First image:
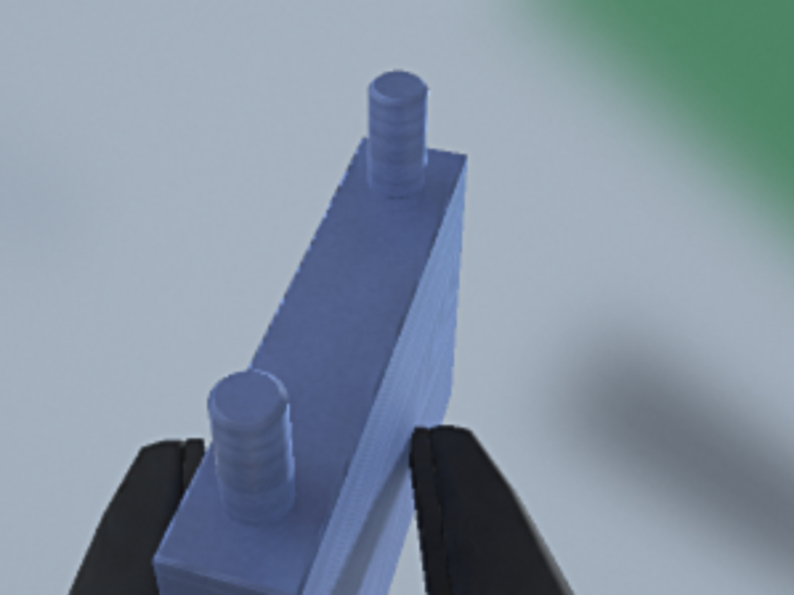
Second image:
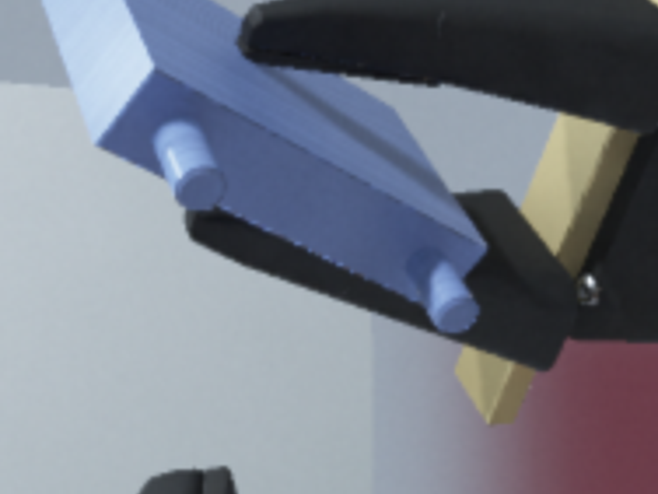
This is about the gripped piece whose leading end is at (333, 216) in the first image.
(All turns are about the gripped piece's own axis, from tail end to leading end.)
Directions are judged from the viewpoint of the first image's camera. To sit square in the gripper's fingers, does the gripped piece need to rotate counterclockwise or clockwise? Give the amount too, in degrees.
Counterclockwise, 21.1°
